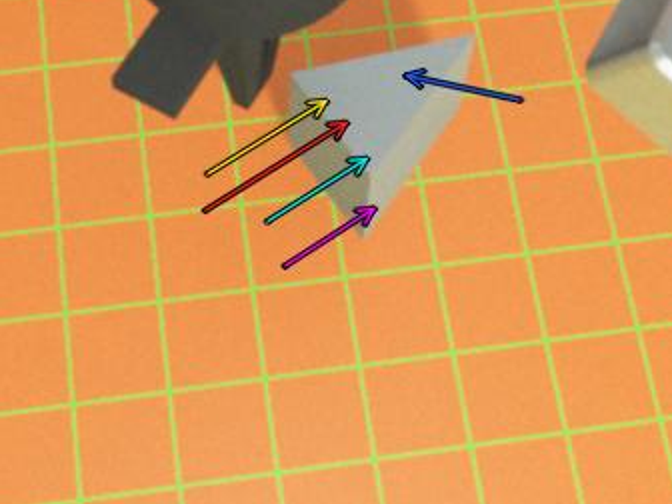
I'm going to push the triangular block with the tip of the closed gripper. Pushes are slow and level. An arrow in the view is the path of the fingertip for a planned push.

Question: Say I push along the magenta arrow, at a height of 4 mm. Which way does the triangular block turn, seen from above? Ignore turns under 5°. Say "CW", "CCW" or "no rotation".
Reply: CCW
